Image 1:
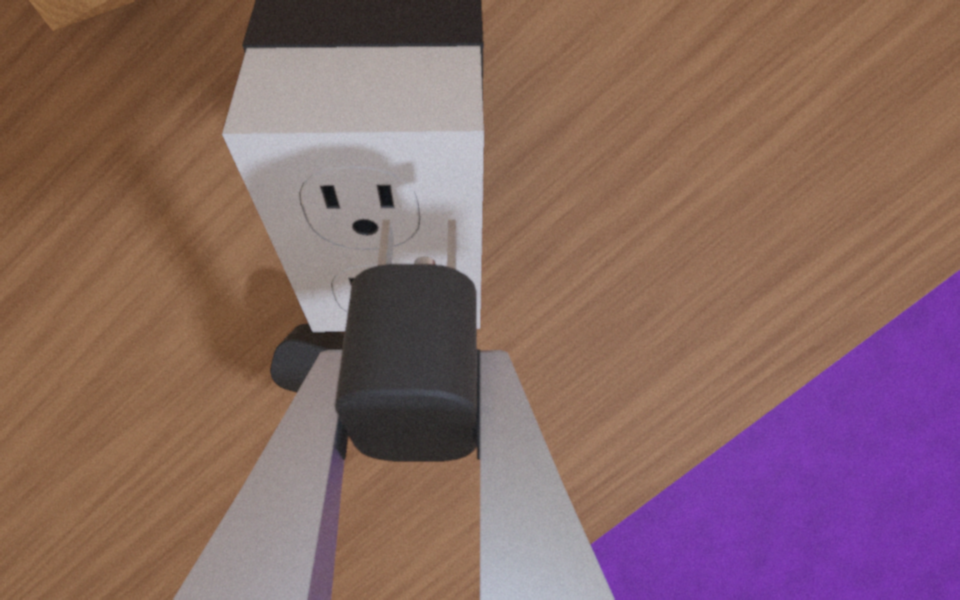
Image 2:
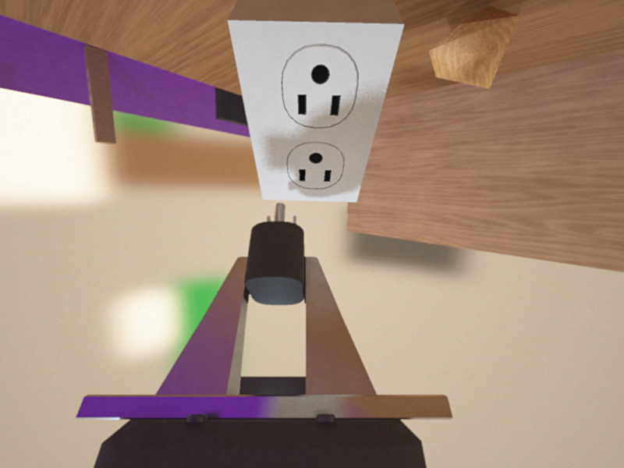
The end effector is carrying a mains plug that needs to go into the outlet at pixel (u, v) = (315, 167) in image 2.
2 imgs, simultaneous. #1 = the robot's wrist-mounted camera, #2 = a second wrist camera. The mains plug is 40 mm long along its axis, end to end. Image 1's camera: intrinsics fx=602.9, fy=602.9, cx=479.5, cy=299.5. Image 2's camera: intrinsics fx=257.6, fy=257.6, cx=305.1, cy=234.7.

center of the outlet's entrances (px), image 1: (361, 211)
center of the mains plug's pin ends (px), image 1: (422, 244)
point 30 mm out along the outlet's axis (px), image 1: (350, 320)
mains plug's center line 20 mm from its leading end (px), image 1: (417, 329)
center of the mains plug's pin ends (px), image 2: (281, 212)
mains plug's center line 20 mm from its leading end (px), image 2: (279, 248)
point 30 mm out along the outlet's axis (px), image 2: (314, 217)
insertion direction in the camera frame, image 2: [0.03, -0.84, 0.54]
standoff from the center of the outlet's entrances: 19.0 mm
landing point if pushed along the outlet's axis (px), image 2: (284, 184)
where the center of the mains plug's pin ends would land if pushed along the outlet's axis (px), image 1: (424, 176)

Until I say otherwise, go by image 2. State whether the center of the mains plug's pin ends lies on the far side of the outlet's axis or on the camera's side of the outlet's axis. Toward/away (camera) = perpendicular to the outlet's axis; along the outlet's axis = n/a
far side

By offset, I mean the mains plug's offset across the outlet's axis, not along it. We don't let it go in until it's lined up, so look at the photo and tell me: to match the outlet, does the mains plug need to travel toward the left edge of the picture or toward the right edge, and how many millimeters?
Toward the right edge, 15.2 mm

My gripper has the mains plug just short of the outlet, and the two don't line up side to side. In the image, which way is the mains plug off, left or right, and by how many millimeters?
Left, 15.2 mm

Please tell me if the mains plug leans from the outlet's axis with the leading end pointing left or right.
left

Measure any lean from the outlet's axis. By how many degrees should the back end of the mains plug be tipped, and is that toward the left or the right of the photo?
2°, toward the left.

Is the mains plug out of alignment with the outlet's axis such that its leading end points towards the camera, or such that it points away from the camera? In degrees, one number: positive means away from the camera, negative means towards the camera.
0

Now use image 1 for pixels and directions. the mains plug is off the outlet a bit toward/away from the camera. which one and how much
toward, 14.0 mm

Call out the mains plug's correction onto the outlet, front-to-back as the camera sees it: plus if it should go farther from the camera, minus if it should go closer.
+14.0 mm
